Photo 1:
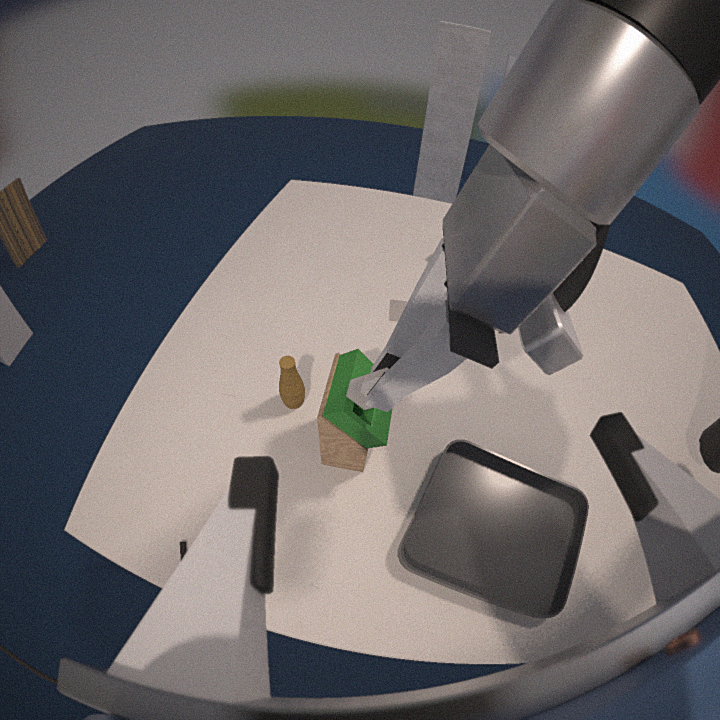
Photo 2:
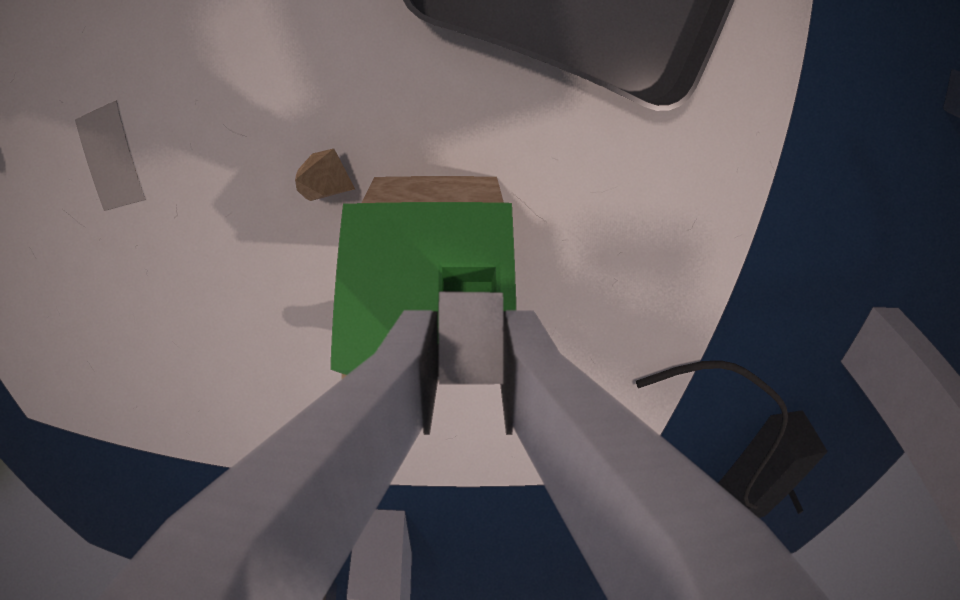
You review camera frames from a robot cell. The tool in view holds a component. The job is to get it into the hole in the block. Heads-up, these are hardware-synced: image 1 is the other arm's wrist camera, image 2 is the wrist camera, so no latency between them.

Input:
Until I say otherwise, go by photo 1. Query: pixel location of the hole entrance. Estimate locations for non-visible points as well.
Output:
[364, 408]
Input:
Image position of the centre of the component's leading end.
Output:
[357, 395]
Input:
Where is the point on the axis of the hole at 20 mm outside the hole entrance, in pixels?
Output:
[386, 404]
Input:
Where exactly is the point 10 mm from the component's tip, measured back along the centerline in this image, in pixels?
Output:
[367, 392]
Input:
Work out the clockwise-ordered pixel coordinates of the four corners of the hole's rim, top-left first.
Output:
[357, 391], [375, 406], [371, 425], [353, 410]
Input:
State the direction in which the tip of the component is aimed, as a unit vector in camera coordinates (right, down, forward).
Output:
[-0.73, 0.28, 0.62]
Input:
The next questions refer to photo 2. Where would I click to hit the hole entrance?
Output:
[469, 301]
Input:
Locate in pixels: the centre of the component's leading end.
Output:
[462, 347]
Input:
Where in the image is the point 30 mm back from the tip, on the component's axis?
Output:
[469, 339]
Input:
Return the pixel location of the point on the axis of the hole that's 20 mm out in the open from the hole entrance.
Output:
[472, 283]
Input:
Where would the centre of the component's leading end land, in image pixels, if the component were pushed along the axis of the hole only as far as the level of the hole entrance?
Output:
[462, 349]
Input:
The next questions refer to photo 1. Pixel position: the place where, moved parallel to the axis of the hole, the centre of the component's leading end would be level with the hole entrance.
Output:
[353, 396]
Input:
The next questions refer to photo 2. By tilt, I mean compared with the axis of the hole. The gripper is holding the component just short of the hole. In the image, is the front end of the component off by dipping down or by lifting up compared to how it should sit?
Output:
up
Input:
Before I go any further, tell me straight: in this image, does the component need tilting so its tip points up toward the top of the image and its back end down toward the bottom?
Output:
No
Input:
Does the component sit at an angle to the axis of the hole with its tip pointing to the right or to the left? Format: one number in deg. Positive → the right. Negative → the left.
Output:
-2
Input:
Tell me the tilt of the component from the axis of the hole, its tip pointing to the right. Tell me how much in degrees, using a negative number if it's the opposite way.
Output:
-2
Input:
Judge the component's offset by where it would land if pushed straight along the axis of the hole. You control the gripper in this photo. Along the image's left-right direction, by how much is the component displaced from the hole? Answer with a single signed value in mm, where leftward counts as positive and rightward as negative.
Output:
+2.3 mm
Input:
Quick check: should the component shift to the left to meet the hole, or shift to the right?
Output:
It should shift to the right.
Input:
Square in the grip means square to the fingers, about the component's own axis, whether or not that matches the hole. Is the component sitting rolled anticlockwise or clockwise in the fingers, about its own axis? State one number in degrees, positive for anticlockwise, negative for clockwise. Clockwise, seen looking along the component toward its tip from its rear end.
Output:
0
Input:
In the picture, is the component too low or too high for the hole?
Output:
It's too low in the picture.
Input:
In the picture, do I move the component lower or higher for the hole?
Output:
Move it higher in the picture.
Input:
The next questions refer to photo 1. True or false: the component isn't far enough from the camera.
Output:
True
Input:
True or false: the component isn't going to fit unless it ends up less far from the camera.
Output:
False
